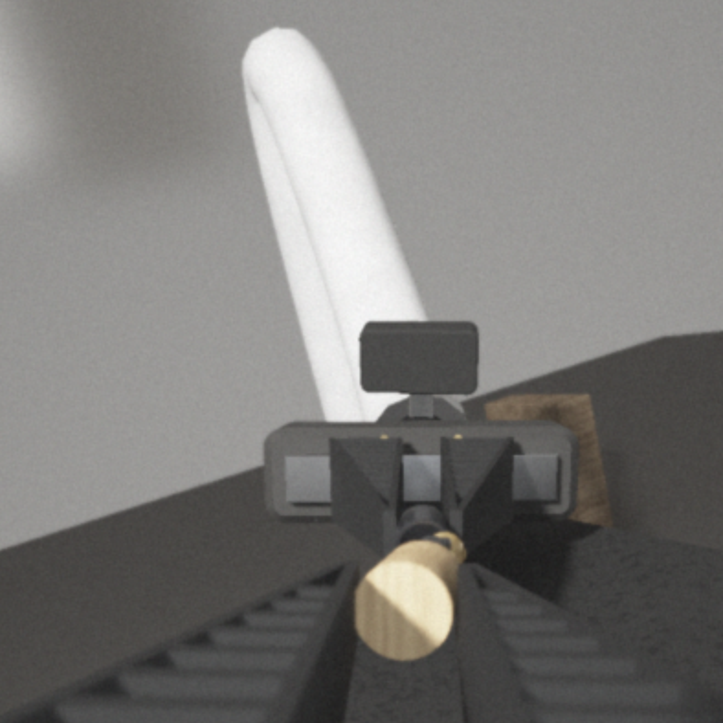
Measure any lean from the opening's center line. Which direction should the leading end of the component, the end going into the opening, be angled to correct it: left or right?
left
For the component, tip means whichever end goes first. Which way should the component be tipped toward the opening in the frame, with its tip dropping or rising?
rising
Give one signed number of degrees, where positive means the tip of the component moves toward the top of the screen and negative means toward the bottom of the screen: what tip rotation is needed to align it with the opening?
4
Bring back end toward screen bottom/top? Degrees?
Toward screen bottom, 4°
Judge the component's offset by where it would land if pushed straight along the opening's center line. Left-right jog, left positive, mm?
6.0 mm
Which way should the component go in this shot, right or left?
It should go left.
